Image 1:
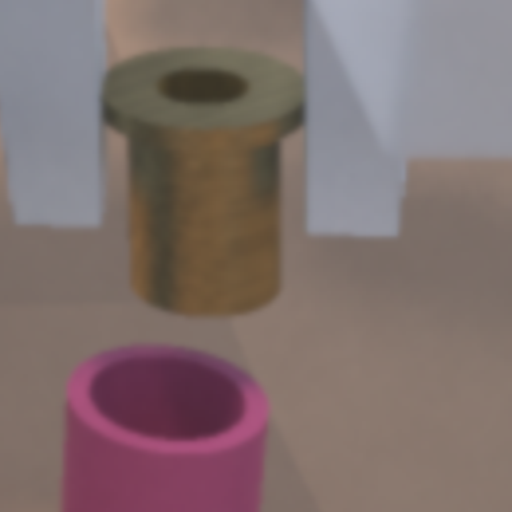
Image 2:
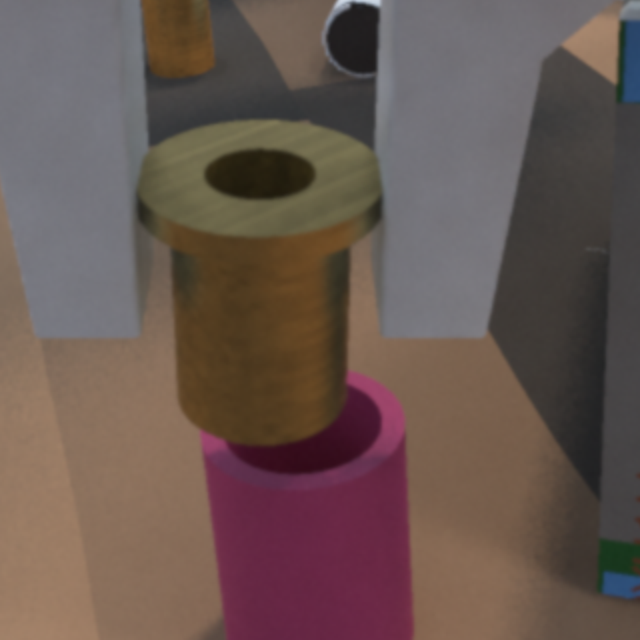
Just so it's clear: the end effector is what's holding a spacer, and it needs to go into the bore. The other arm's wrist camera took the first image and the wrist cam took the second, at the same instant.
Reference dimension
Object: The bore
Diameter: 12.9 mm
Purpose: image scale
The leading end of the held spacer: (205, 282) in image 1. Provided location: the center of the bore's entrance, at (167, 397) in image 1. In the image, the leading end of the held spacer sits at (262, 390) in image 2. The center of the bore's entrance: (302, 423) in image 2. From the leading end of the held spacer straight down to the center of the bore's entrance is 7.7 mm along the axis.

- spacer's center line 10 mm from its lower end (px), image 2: (261, 274)
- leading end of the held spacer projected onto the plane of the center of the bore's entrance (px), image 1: (199, 361)
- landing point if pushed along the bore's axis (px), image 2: (270, 474)
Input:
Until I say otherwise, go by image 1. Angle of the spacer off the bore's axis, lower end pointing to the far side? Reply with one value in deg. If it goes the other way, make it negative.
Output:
-2
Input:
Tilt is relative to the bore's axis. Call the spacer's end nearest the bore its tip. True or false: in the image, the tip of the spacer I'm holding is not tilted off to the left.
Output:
True
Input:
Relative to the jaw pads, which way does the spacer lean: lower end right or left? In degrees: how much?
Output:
0°
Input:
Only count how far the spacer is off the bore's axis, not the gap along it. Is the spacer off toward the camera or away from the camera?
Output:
away from the camera
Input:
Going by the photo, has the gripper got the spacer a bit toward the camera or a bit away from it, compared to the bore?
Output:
A bit away from the camera, 6 mm.
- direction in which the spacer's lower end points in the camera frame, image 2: [0.00, 0.88, 0.47]
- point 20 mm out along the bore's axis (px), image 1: (181, 185)
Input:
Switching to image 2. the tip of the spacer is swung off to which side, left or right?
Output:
left
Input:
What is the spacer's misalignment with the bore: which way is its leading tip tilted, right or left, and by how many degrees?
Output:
Left, 4 degrees
